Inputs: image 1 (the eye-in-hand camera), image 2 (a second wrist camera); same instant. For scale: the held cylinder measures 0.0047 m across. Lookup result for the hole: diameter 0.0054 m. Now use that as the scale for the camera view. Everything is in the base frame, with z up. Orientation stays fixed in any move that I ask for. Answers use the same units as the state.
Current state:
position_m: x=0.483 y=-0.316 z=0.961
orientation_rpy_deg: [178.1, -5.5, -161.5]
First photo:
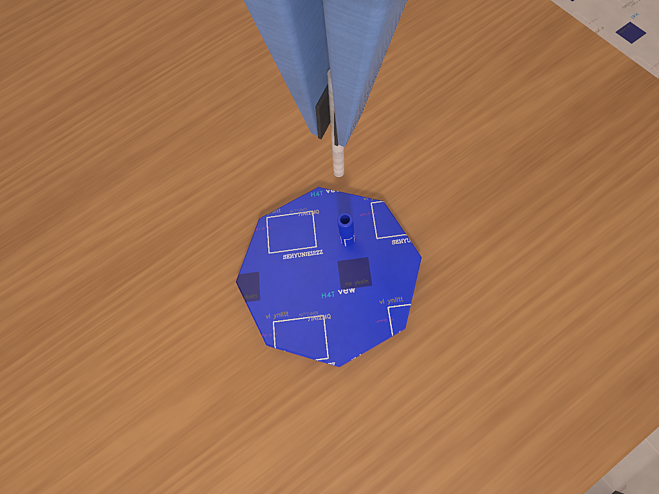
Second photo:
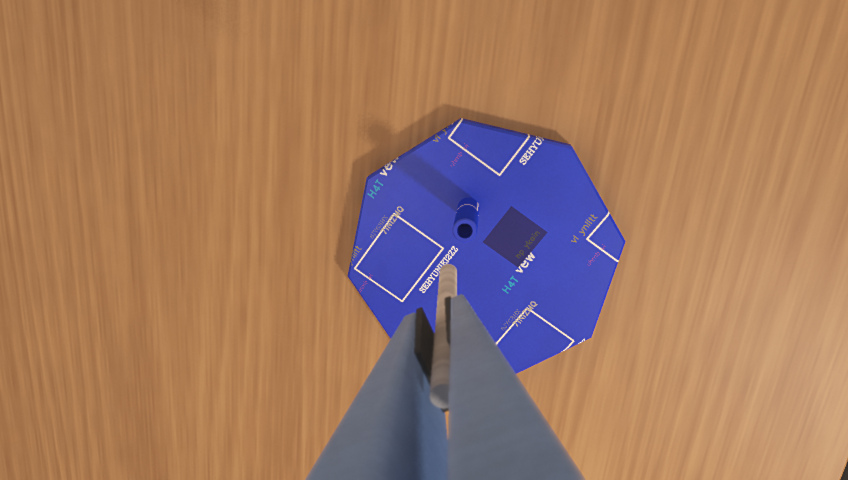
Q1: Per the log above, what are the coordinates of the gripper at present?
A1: x=0.483 y=-0.316 z=0.961

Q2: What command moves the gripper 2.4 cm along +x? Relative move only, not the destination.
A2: x=0.024 y=0.000 z=0.000
